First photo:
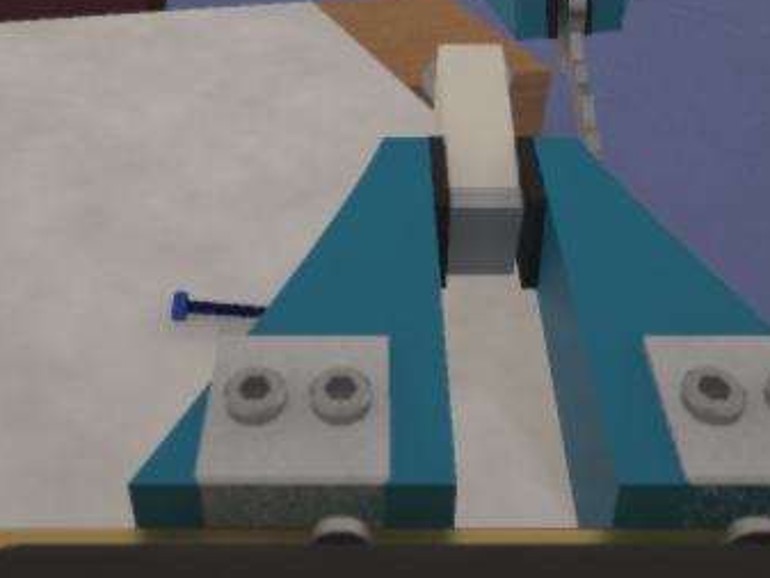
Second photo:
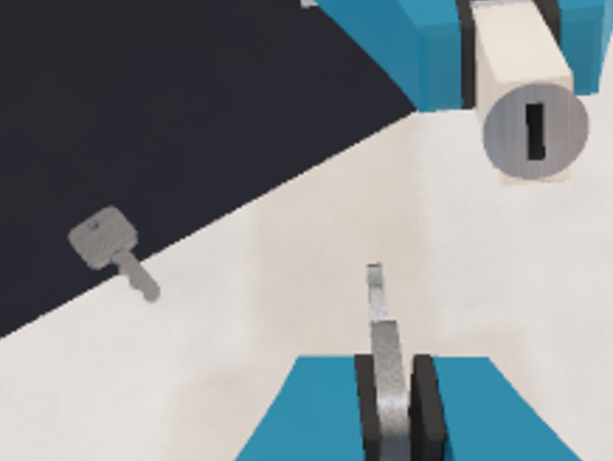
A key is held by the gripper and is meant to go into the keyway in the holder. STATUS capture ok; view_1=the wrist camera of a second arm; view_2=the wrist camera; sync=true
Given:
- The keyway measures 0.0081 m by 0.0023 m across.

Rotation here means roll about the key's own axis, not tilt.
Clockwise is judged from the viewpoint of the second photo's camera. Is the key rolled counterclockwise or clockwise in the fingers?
Counterclockwise

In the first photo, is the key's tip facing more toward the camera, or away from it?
Toward

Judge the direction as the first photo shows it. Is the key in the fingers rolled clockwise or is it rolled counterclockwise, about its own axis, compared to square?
Clockwise
